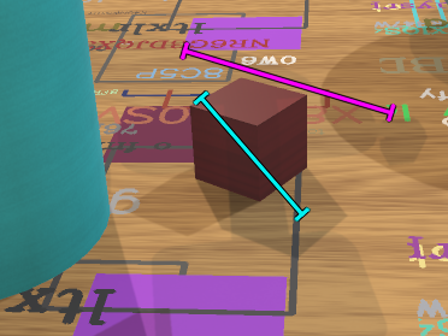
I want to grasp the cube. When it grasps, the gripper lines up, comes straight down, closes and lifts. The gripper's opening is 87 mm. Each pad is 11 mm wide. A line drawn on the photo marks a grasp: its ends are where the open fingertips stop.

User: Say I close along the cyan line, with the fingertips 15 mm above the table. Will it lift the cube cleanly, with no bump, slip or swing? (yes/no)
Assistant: yes
